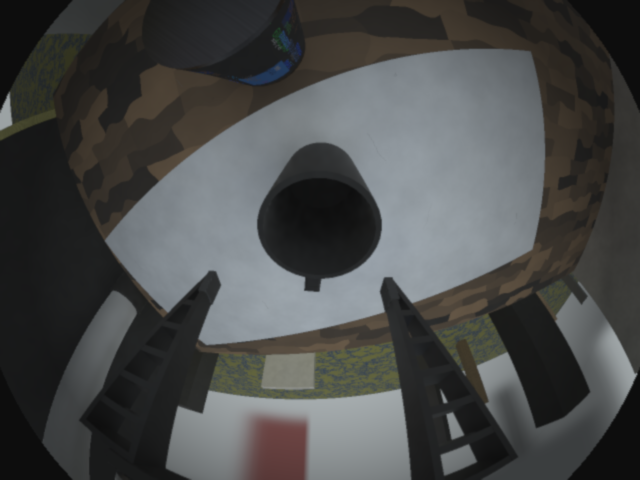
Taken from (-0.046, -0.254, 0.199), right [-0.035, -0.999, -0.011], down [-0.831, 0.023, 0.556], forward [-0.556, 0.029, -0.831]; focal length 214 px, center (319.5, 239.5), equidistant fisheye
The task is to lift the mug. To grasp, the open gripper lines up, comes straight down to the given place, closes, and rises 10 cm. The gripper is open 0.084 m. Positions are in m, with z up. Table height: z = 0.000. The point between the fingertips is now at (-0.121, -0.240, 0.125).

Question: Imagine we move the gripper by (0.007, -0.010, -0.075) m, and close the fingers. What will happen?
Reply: It's held firmly, and lifts cleanly.
